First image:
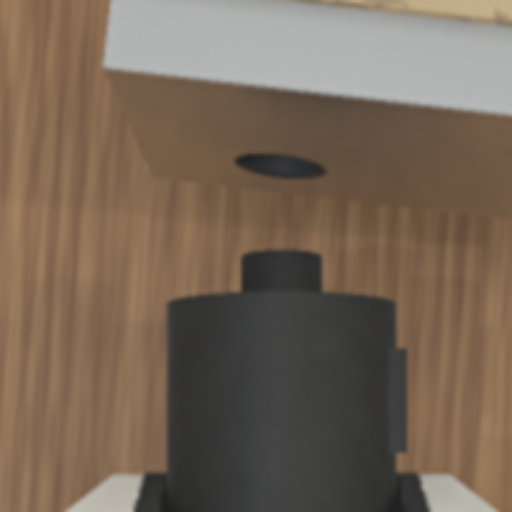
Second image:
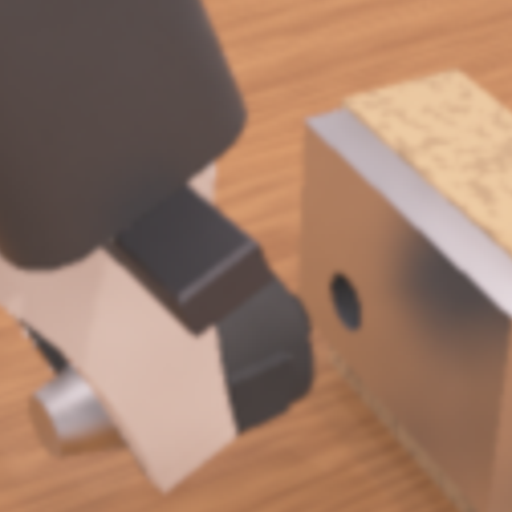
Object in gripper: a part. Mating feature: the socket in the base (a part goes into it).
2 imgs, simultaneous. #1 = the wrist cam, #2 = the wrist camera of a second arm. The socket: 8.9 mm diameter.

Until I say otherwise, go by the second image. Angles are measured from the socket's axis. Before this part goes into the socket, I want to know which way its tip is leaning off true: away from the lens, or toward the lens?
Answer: Away from the lens
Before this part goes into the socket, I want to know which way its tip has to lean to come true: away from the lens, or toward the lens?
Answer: Toward the lens
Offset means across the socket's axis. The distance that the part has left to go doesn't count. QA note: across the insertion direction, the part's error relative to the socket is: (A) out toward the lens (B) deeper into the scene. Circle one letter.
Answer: A
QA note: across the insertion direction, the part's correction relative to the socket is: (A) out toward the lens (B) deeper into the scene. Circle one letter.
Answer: B
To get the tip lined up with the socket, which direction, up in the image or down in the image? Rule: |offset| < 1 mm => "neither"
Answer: neither
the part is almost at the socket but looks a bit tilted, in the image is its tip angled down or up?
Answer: its tip is angled up.
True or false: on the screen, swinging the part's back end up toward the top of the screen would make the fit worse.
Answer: False
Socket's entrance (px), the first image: (280, 166)
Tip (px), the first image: (281, 255)
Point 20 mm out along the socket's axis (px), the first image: (258, 354)
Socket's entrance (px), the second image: (345, 301)
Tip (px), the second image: (296, 316)
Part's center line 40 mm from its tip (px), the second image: (68, 416)
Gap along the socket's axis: 10 mm
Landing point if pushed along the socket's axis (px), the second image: (350, 299)
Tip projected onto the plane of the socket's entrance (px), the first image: (292, 164)
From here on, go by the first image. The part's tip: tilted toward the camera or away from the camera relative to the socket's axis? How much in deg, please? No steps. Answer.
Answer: Toward, 1 degree
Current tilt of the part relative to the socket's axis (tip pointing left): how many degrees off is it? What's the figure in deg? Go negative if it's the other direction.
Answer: 7
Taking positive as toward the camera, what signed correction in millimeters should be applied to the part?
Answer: -1 mm
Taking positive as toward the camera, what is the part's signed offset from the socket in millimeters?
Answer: +1 mm
